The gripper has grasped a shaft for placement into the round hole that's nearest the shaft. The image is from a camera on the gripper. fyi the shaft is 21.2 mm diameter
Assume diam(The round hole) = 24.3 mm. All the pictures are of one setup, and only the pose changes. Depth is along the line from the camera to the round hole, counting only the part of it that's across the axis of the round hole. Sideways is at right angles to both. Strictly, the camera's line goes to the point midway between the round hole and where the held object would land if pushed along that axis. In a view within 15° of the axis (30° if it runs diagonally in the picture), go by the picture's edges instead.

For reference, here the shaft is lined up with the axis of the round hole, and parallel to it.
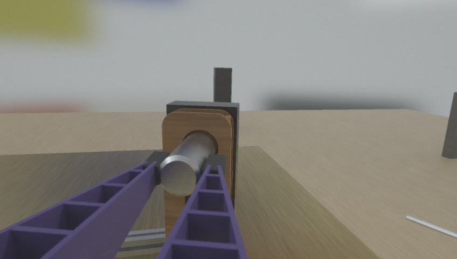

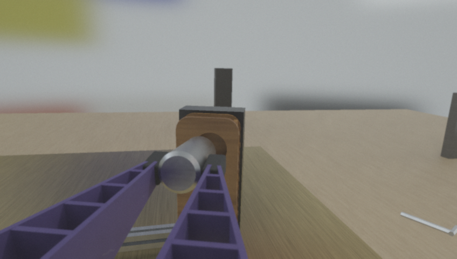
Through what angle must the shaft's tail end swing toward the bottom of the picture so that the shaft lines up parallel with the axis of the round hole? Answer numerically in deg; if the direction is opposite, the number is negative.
5
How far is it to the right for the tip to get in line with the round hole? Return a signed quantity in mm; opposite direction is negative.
3
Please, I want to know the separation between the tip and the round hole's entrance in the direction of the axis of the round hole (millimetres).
19

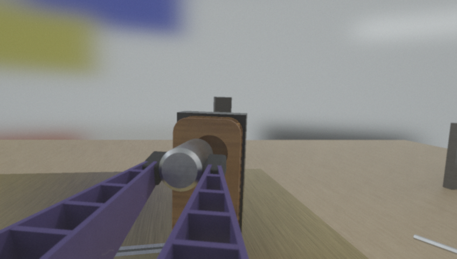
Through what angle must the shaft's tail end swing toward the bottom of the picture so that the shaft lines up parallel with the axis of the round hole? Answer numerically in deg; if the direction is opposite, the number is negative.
3
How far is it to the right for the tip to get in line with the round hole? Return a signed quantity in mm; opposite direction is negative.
8
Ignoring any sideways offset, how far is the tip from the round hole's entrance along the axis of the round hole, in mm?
Hard to tell at this size: probably 0 to 13 mm. A closer look would help.

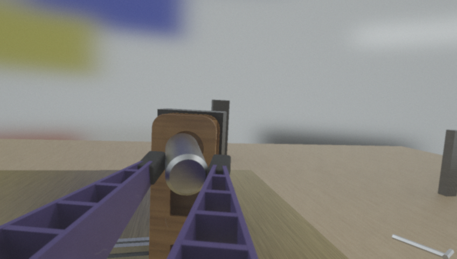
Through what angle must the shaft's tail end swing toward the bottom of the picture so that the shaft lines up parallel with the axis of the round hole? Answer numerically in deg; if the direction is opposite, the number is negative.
-6
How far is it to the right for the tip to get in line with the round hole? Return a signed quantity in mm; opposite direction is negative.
0
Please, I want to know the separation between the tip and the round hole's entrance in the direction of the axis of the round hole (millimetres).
12

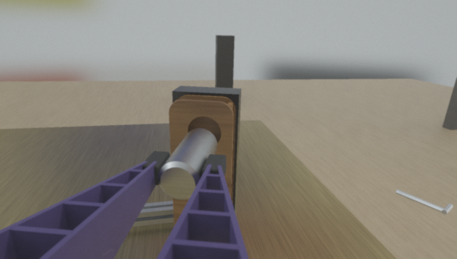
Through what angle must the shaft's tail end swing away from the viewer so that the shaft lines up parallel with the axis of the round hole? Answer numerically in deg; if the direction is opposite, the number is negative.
-2
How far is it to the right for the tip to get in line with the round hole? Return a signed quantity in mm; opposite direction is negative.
-2
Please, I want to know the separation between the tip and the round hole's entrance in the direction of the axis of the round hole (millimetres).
18

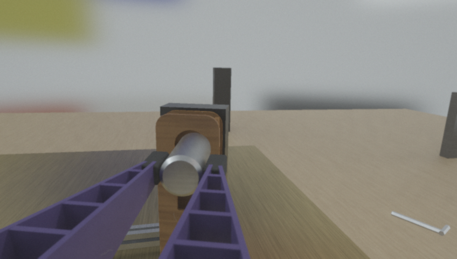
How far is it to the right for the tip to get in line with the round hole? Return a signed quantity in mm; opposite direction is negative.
-6
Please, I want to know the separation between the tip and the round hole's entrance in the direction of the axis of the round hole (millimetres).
14

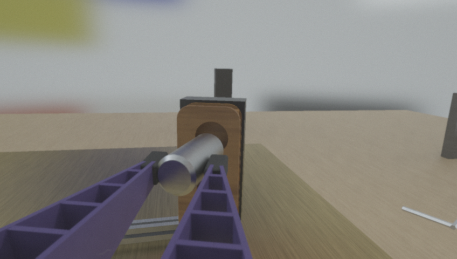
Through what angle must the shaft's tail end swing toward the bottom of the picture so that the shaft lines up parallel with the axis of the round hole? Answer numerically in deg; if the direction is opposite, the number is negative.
0
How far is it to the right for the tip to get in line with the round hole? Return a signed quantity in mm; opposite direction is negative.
-2
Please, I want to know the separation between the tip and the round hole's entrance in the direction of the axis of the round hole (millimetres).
20

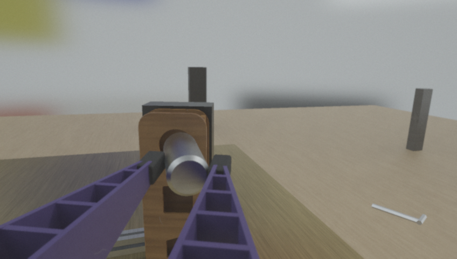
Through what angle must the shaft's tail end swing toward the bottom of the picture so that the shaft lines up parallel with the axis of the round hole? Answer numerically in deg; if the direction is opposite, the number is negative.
-1
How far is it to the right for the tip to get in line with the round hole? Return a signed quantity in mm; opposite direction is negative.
-4
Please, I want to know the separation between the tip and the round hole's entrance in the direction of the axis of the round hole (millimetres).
6
